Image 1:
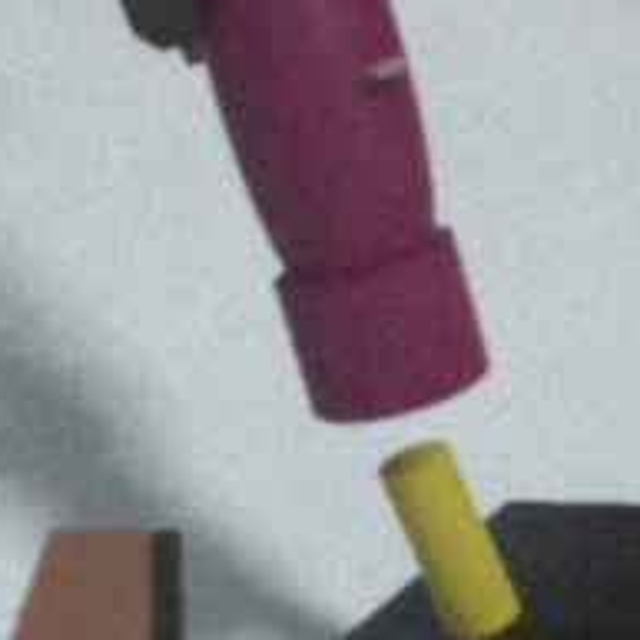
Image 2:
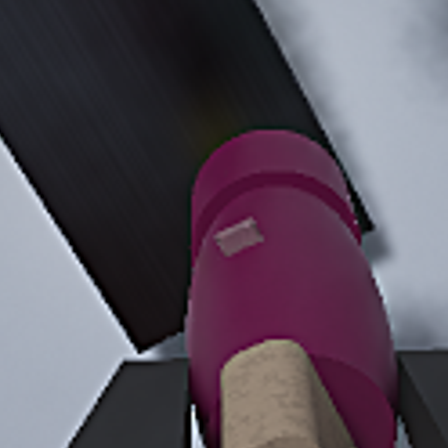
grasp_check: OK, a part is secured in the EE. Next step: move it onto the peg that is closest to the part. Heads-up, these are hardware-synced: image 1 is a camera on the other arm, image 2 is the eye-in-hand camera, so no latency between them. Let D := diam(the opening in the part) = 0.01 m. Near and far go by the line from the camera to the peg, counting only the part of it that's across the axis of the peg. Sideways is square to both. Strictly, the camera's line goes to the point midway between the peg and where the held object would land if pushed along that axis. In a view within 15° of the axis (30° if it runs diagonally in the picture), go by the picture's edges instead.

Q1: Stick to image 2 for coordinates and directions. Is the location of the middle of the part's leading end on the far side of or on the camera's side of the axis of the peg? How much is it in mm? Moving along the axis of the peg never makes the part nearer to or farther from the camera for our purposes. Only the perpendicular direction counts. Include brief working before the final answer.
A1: Image 2: leading end at [269, 202], peg at [255, 238]
Image 1: leading end at [401, 388], peg at [412, 458]
Let g be the gap along the axis, d the offset away from image 2's camera, and s the offset to the right in image 2
s ≈ 3.8 mm
In image 2 it looks -3.9 mm out along the axis: 0.45 g + 0.89 d - 0.02 s = -3.9
In image 1 it looks 7.8 mm out along the axis: 0.95 g + 0.28 d - 0.17 s = 7.8
Solving: g = 11.9 mm, d = -10.3 mm
So: Camera's side, 10.3 mm
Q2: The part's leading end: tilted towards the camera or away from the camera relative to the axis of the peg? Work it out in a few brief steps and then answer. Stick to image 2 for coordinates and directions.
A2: Leading end at [269, 202]
50 mm back along its center line: [295, 391]
If it were straight, that would be at [355, 400]
The difference has a component of 29.1 px towards the camera
At about 8.59 px/mm, that's 29.1 / 8.59 = 3.4 mm
Its tail end leans asin(3.4 / 50) = 4° that way, so its leading end points away from the camera
So: Away
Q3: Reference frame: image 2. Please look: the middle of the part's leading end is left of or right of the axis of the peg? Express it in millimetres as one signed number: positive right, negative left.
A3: 3.8
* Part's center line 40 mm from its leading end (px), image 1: [303, 55]
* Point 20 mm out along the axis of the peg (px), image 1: [349, 315]
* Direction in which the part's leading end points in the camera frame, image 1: [0.30, 0.93, 0.20]
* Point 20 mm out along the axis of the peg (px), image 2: [279, 301]
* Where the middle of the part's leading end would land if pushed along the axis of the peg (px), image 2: [255, 170]
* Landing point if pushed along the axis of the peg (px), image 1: [440, 478]
